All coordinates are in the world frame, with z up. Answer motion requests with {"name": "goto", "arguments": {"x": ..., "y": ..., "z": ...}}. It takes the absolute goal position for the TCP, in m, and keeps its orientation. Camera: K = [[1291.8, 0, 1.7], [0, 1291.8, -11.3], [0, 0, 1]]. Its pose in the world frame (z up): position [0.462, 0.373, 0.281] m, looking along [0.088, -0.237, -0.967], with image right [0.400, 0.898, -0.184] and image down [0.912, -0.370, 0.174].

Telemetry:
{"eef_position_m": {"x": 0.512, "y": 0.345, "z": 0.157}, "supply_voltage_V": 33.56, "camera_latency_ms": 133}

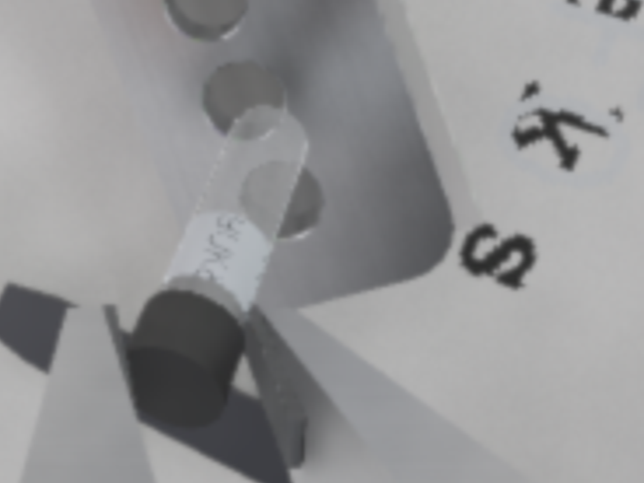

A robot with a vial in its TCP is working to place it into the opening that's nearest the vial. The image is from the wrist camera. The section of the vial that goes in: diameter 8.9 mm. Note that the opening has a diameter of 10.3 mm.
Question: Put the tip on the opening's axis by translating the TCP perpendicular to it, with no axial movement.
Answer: {"name": "goto", "arguments": {"x": 0.510, "y": 0.341, "z": 0.157}}
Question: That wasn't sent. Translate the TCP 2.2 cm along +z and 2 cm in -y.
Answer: {"name": "goto", "arguments": {"x": 0.512, "y": 0.325, "z": 0.179}}
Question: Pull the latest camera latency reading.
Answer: 133 ms
